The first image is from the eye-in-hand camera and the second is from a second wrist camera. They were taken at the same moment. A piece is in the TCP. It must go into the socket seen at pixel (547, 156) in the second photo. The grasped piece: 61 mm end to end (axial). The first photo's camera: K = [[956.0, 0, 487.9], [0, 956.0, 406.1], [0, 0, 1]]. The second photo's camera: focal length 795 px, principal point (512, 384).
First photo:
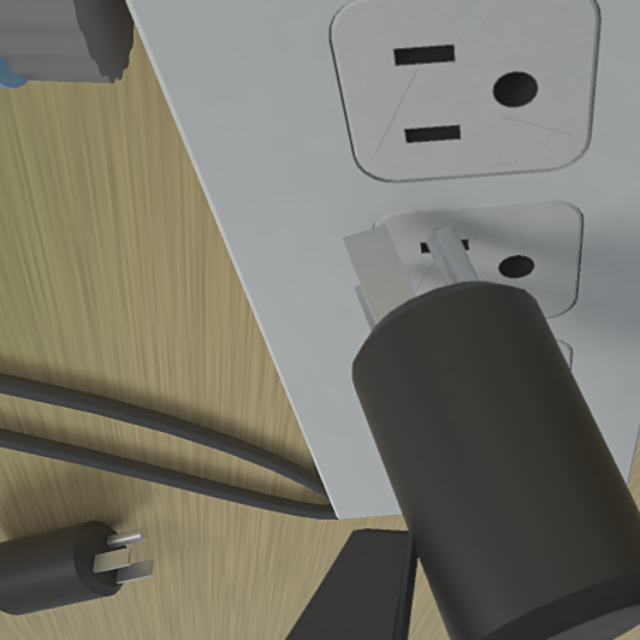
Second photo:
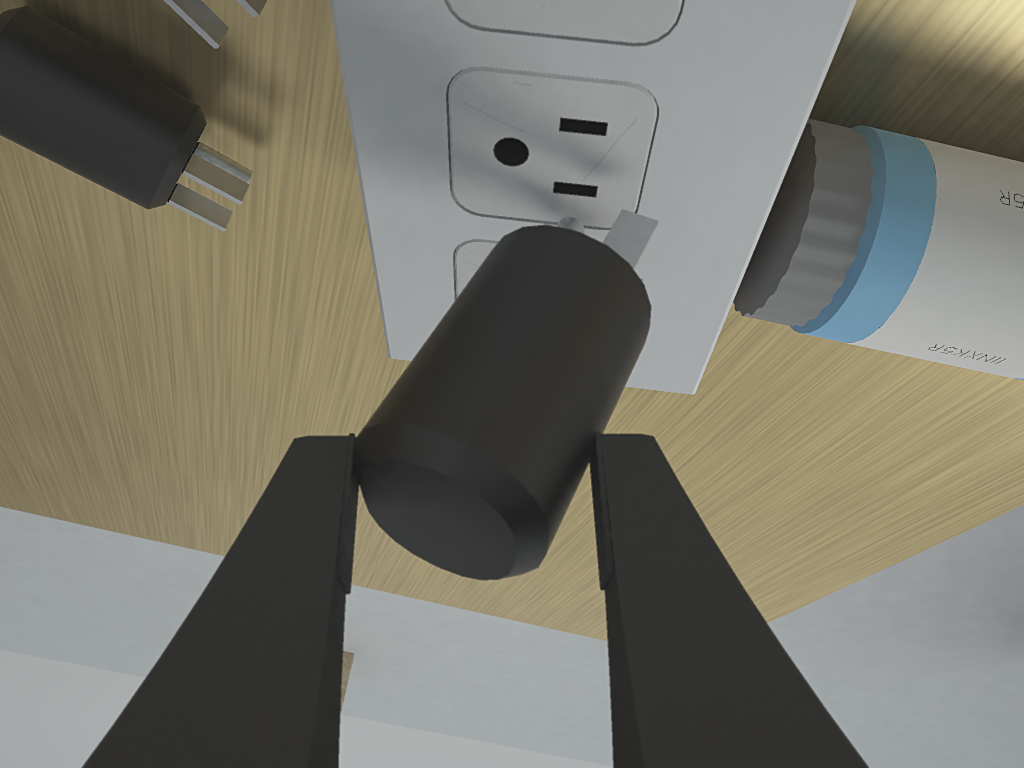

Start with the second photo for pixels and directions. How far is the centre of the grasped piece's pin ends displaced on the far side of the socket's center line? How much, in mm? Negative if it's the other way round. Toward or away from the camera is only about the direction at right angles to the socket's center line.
12.4
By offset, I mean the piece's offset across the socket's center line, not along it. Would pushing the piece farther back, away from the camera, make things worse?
Yes
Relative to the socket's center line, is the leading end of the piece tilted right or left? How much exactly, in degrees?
Right, 17°
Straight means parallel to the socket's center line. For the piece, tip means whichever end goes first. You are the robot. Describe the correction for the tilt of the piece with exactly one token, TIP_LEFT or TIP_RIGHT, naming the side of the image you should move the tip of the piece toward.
TIP_LEFT
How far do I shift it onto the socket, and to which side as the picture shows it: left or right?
10.9 mm to the left
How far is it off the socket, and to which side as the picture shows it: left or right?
10.9 mm to the right
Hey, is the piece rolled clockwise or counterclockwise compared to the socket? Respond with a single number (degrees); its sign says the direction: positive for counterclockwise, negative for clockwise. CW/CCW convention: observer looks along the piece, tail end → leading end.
0
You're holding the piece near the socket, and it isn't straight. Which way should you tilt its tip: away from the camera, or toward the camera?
toward
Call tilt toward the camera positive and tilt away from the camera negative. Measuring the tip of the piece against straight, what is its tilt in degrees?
-7°
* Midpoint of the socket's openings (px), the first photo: (479, 269)
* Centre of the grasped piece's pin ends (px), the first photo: (402, 247)
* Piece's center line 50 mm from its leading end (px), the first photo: (537, 559)
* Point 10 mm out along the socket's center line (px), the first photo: (484, 321)
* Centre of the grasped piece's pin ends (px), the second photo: (604, 237)
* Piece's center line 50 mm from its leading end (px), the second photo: (476, 455)
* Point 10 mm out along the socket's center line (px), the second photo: (541, 199)
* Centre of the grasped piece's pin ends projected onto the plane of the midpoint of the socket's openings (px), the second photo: (606, 218)
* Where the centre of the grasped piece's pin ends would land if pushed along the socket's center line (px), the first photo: (401, 223)
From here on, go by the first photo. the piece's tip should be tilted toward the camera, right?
no
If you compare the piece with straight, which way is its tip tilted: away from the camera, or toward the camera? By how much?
Toward the camera, 6 degrees
